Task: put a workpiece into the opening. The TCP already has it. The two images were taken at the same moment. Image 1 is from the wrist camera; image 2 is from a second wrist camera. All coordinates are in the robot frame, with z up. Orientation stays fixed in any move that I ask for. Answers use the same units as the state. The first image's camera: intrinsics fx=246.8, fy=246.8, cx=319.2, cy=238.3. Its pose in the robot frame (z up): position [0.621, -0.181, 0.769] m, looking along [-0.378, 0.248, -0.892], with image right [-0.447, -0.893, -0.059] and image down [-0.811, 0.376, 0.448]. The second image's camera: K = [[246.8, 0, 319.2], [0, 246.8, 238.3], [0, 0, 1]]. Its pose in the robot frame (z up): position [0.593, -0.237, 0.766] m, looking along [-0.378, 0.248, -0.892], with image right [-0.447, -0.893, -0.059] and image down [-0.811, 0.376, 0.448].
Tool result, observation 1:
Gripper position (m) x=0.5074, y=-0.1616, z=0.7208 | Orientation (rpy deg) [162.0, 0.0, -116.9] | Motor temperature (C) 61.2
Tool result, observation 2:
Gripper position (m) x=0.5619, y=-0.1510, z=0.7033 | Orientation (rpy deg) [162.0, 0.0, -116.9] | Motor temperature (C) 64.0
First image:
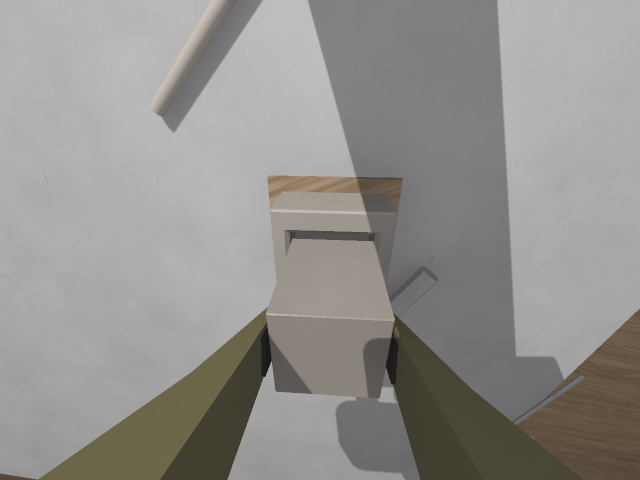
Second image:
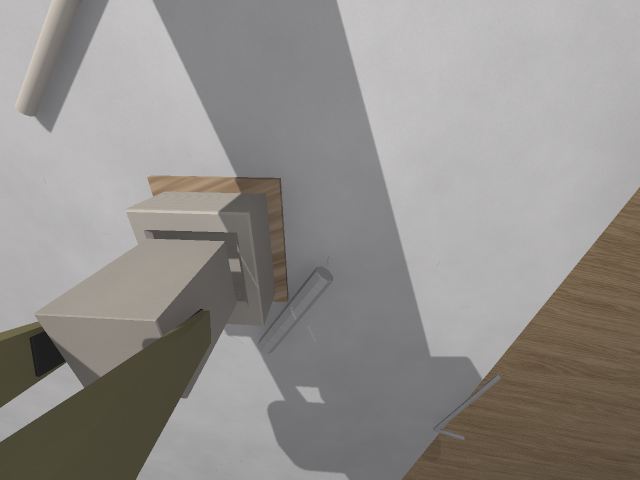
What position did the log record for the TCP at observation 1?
x=0.5074, y=-0.1616, z=0.7208

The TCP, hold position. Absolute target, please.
x=0.5619, y=-0.1510, z=0.7033
